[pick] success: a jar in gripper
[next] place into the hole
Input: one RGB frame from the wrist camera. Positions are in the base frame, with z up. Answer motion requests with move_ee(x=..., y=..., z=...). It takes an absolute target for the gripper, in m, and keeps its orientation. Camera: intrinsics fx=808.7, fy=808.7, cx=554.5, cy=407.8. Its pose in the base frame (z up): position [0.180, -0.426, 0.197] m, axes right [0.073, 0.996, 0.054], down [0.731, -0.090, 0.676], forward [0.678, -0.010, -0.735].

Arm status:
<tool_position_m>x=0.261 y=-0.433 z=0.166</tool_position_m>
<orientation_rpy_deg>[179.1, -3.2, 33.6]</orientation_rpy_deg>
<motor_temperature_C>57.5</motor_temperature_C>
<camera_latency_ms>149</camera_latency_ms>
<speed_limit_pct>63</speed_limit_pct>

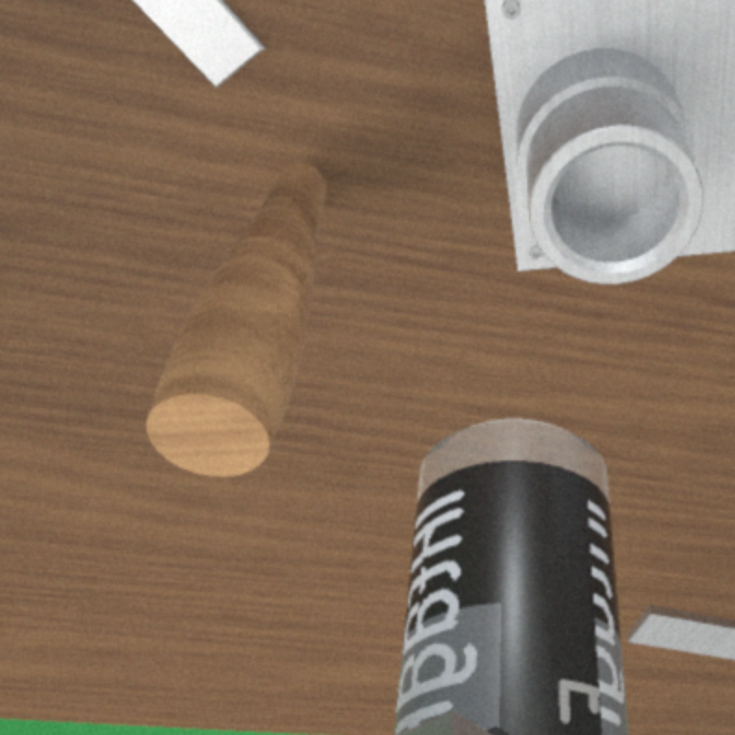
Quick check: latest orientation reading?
[179.1, -3.2, 33.6]
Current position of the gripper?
x=0.261 y=-0.433 z=0.166
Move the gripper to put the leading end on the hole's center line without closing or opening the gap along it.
move_ee(x=0.274, y=-0.411, z=0.166)
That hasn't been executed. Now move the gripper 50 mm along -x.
move_ee(x=0.211, y=-0.433, z=0.166)
